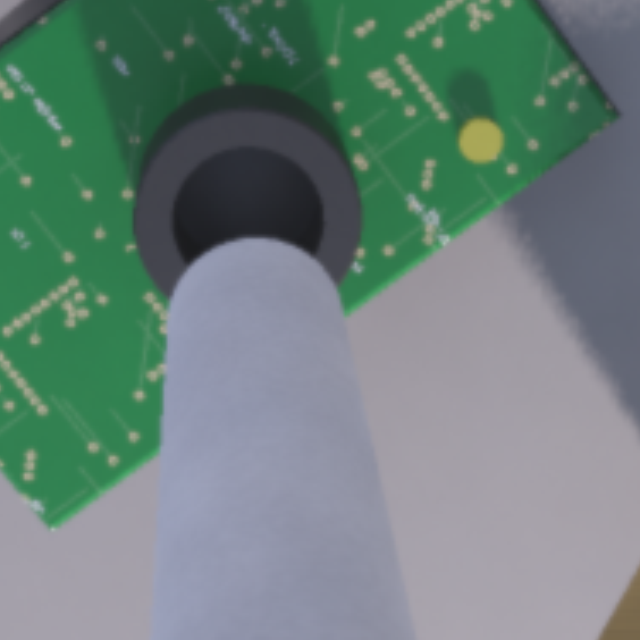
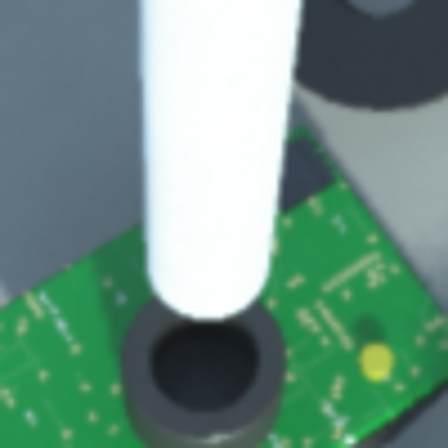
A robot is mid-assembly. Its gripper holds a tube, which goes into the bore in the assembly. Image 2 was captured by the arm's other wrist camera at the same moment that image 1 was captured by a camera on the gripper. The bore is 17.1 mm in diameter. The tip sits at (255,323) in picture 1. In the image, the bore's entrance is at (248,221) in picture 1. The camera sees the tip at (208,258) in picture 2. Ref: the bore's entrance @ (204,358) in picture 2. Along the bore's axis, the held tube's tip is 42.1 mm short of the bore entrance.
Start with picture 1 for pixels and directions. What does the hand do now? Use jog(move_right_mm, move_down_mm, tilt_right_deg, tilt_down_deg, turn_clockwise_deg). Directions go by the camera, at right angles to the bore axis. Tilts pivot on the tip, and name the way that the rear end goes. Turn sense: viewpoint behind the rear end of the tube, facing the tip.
jog(0.0, 0.0, 0, 0, 0)
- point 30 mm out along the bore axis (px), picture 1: (253,290)
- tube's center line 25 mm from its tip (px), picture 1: (262,407)
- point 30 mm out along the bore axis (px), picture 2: (206,289)
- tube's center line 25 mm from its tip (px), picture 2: (211,185)
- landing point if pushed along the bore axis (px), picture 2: (204,358)
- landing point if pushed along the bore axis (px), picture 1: (248,221)
